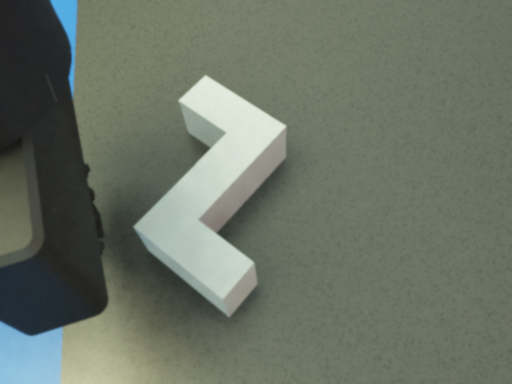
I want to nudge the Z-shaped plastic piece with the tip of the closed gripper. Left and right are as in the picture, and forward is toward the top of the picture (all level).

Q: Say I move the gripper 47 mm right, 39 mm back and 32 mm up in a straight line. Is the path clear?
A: Yes
